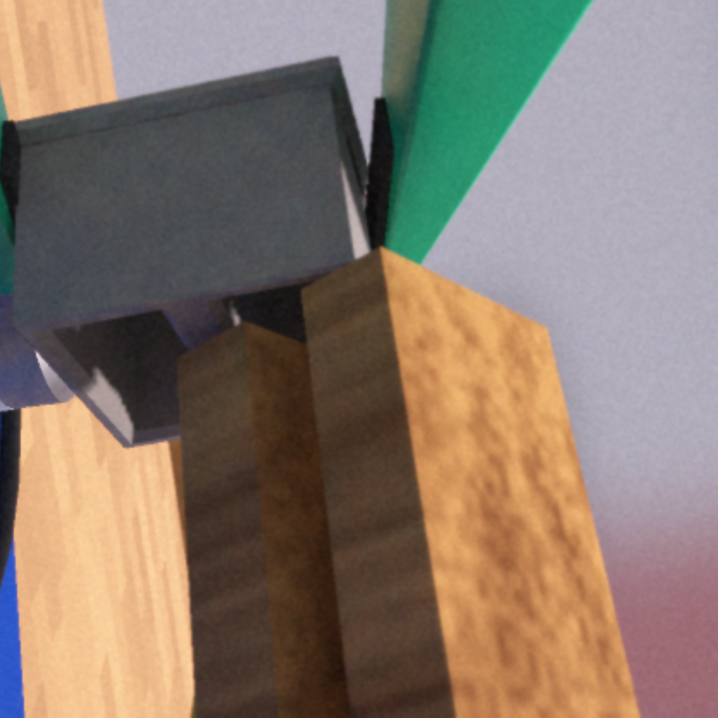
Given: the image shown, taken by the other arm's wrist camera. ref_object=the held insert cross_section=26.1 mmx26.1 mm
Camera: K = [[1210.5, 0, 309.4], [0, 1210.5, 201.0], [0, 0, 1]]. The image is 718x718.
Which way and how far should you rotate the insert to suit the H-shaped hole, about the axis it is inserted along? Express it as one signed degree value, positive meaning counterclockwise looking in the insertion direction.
-32.0°

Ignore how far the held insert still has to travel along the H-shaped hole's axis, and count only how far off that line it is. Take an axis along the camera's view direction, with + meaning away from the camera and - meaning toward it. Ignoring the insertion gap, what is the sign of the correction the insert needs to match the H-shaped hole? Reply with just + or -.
+

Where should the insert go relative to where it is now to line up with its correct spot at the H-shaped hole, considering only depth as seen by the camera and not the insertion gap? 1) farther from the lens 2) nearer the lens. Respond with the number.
1

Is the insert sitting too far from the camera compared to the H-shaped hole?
No

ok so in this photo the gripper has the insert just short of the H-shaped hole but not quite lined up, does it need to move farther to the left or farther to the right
farther to the left
